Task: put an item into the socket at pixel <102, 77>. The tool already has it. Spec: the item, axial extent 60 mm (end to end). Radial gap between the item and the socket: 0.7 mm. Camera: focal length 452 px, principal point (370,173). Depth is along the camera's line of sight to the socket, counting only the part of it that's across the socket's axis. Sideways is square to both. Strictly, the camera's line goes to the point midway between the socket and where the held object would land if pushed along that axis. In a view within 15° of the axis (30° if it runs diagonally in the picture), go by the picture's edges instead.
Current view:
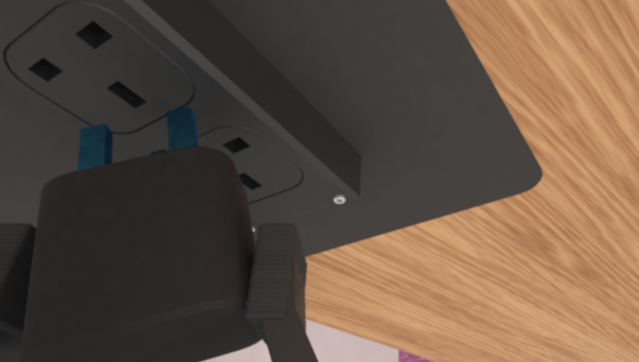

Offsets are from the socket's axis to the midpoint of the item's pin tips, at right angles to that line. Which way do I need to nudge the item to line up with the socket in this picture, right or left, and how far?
Left, 18.0 mm

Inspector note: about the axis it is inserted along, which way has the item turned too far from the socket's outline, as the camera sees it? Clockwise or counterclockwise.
clockwise

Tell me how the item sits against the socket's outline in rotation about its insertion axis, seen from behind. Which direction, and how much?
Clockwise, 31 degrees

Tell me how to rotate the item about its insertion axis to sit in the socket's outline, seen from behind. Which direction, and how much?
Counterclockwise, 31 degrees

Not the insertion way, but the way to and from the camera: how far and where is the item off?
7.2 mm too far from the camera

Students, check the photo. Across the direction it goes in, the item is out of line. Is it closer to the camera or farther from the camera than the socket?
Farther

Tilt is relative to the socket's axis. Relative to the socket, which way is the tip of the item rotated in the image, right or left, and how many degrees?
Left, 15 degrees

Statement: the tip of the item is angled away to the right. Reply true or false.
false
